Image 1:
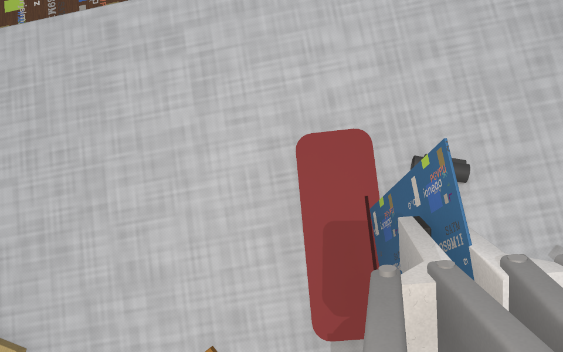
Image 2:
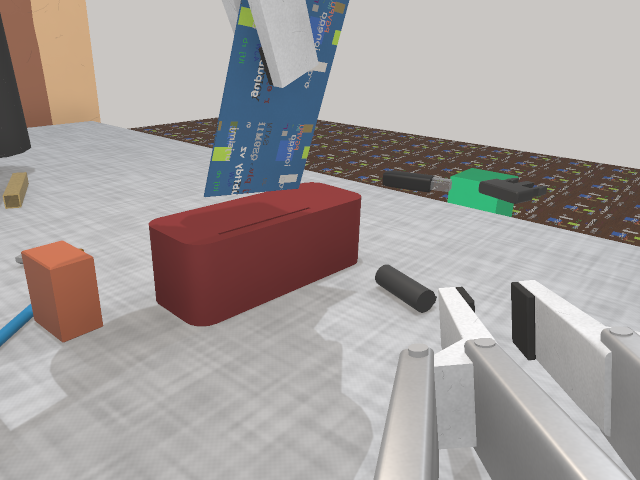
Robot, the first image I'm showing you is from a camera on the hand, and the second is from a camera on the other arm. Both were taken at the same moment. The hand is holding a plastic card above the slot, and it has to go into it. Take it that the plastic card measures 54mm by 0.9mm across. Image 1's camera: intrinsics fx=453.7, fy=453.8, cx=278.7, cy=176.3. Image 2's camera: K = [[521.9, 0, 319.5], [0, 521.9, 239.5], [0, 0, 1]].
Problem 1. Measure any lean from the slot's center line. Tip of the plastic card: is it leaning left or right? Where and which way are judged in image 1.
Left.
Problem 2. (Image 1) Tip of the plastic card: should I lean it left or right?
Right.
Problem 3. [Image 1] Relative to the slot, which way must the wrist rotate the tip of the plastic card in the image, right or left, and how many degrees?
Right, 11 degrees
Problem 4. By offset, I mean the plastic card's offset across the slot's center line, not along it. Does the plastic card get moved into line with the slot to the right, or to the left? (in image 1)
left
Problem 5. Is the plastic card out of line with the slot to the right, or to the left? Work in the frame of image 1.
right
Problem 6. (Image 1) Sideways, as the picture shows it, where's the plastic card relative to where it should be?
Too far right
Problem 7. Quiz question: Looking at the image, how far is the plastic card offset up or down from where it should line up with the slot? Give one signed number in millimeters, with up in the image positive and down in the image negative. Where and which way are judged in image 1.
-7.7 mm
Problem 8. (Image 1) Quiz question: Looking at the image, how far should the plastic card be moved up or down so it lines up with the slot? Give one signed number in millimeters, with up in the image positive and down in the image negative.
+7.7 mm
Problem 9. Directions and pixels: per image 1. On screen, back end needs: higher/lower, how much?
Lower, 8°
